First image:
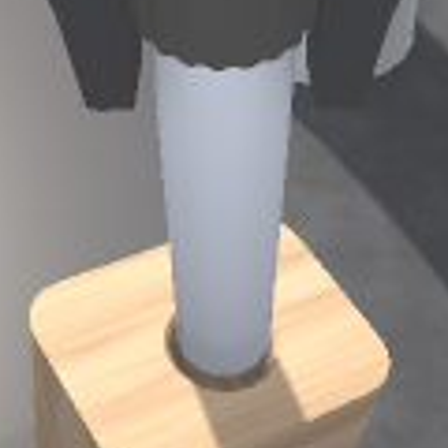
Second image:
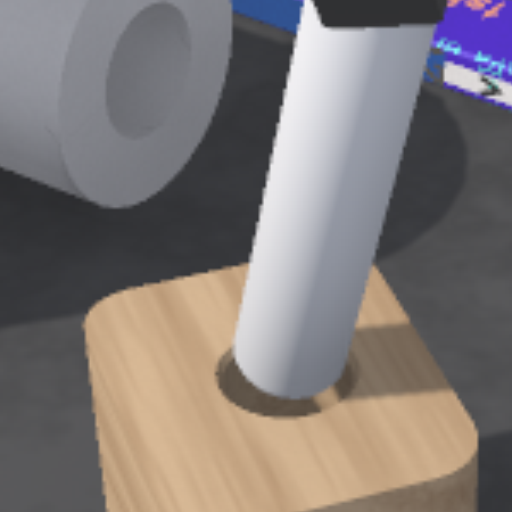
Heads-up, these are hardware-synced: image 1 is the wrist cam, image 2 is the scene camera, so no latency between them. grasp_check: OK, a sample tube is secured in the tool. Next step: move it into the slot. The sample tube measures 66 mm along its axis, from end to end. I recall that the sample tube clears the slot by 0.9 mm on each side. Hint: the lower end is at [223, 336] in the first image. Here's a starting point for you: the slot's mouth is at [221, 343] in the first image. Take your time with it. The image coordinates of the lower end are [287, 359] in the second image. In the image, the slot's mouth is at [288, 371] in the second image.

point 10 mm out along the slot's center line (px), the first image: [232, 290]
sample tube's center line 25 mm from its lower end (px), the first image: [223, 229]
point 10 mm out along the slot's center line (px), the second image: [284, 289]
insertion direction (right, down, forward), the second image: [-0.02, 0.74, 0.67]
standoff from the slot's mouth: 1.4 mm
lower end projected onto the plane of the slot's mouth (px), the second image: [288, 371]
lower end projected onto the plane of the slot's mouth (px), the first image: [222, 343]
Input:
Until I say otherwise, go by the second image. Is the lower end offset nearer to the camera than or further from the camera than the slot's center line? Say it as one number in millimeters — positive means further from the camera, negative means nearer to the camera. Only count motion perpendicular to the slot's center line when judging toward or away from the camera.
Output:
0.1
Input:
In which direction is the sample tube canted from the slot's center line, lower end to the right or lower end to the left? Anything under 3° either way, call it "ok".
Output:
left
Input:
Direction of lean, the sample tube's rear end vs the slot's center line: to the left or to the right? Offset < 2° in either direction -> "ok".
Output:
right
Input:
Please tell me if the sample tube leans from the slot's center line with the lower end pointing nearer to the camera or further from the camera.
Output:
further
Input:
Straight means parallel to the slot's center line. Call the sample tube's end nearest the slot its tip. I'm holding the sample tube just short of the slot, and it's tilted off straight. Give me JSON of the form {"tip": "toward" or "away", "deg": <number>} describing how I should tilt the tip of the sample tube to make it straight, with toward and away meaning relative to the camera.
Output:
{"tip": "toward", "deg": 10}
